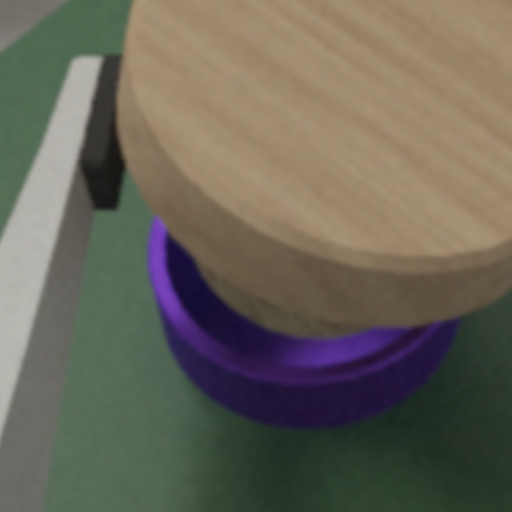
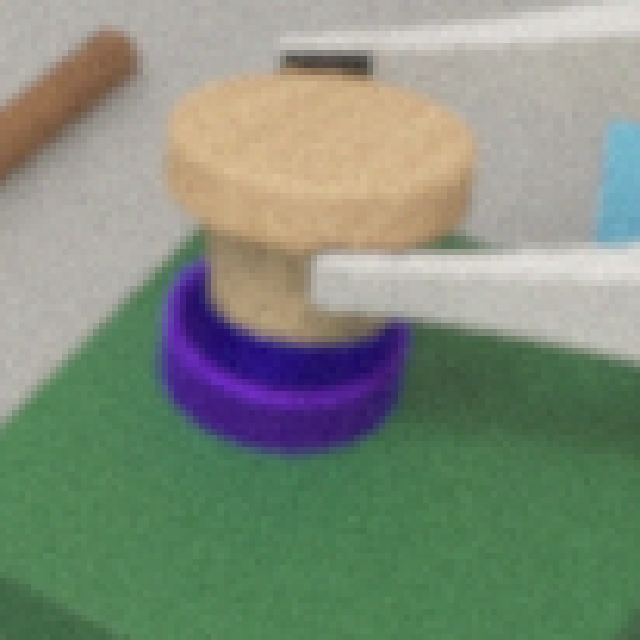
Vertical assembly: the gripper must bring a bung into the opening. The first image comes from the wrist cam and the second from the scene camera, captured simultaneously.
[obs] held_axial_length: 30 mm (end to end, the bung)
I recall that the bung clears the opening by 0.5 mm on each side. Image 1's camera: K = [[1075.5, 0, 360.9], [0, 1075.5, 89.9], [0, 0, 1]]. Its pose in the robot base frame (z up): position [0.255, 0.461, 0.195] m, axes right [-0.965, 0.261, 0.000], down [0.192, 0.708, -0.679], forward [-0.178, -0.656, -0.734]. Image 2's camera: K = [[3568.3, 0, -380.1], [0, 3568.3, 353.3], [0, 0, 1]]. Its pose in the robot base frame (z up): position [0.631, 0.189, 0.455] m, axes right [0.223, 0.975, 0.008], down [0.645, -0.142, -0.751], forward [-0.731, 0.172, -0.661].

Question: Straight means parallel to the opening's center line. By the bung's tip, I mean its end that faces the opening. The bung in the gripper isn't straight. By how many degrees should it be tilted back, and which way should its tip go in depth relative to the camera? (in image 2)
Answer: 14.5°, tip away from the camera
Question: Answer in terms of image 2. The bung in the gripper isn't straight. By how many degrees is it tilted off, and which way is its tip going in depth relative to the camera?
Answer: 14.5°, tip toward the camera
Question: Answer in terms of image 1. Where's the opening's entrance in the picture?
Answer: (308, 235)
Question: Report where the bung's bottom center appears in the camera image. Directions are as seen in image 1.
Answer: (308, 230)
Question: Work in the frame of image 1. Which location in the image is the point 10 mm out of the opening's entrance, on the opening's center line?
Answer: (305, 183)
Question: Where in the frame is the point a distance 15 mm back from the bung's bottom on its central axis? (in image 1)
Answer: (339, 150)
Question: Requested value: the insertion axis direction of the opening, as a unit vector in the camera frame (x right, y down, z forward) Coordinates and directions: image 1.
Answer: [0.00, 0.68, 0.73]
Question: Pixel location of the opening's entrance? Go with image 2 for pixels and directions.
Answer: (287, 320)
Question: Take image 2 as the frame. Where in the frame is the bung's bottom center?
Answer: (302, 302)
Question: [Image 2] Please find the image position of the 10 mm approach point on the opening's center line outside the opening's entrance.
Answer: (295, 271)
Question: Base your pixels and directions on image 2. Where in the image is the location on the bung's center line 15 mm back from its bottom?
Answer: (312, 214)
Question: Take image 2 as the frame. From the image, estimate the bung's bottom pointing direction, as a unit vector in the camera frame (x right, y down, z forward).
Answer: [-0.02, 0.89, 0.45]
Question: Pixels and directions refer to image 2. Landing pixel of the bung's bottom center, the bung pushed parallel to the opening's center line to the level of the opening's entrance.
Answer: (299, 320)
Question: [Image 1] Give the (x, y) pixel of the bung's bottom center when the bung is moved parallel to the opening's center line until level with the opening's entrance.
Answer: (309, 248)
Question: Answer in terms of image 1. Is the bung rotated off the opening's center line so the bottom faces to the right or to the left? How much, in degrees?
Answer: Left, 14.7 deg
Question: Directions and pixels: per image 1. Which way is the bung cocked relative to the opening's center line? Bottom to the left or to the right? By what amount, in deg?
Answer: Left, 14.7 deg
